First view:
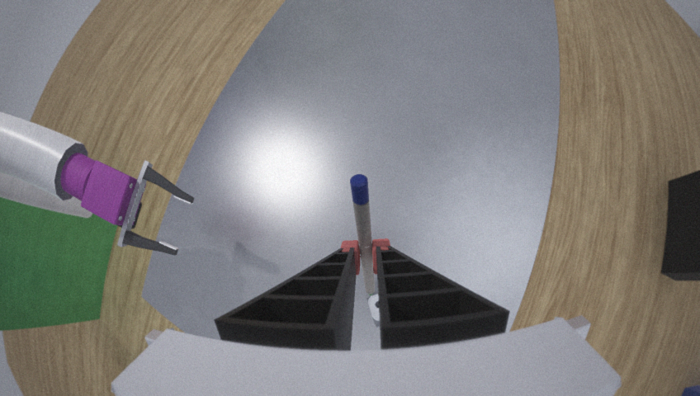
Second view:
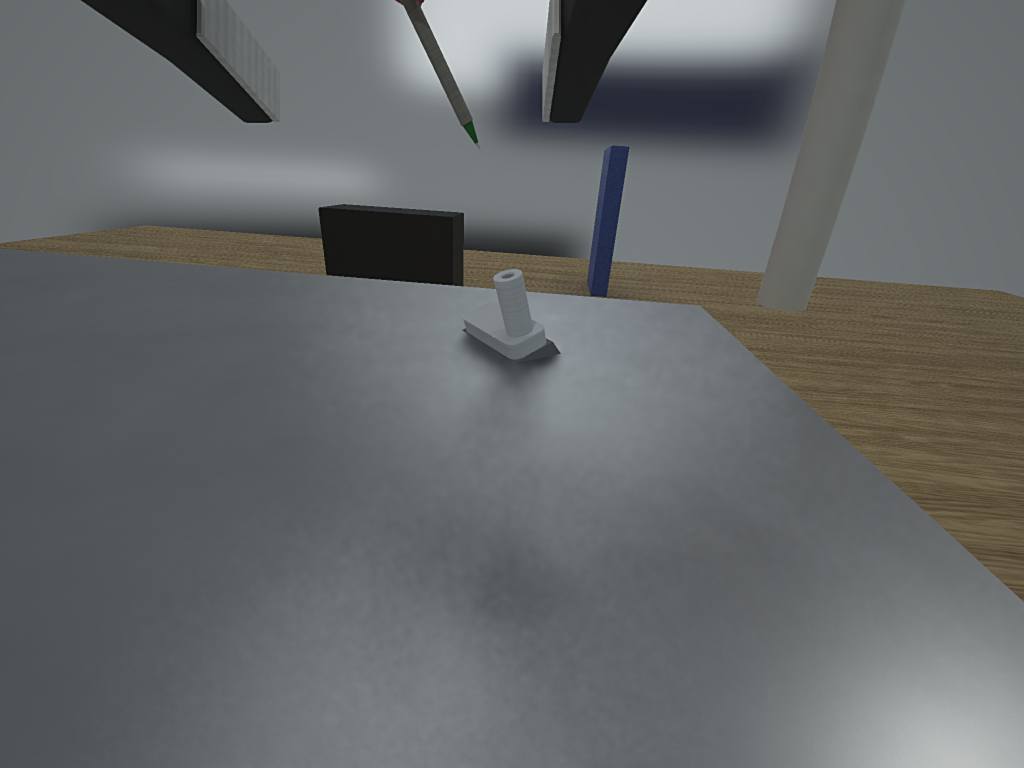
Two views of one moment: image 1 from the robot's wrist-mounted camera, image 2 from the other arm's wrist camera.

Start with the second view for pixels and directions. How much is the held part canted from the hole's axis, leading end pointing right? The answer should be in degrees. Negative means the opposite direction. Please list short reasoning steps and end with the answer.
Leading end at (479, 149)
50 mm back along its center line: (433, 51)
If it were straight, that would be at (456, 42)
The difference has a component of 24.1 px left
At about 1.94 px/mm, that's 24.1 / 1.94 = 12.4 mm
Its rear end leans asin(12.4 / 50) = 14° that way, so its leading end points right
Final answer: 14
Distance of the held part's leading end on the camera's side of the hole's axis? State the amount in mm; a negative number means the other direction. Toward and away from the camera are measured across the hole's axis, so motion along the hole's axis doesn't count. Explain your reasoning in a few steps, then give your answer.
Leading end at (479, 149), hole at (507, 275)
Gap along the axis ≈ 77.7 mm
Pushed straight in, it lands at (507, 275)
Its miss has a component of 0.1 px closer to the camera
Scale that way ≈ 0.55 px/mm
Offset = 0.1 / 0.55 = 0.2 mm
Final answer: 0.2
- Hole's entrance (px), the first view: (379, 304)
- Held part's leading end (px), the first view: (370, 296)
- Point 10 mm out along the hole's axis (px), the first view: (378, 303)
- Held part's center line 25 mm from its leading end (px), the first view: (369, 284)
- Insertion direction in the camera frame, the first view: [0.16, 0.48, 0.86]
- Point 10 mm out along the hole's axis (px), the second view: (504, 261)
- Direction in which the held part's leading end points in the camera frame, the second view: [0.44, 0.73, 0.53]
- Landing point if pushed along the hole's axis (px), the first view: (379, 304)
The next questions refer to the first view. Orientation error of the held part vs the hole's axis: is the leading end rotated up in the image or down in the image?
Down
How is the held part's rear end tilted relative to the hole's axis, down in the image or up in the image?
Up
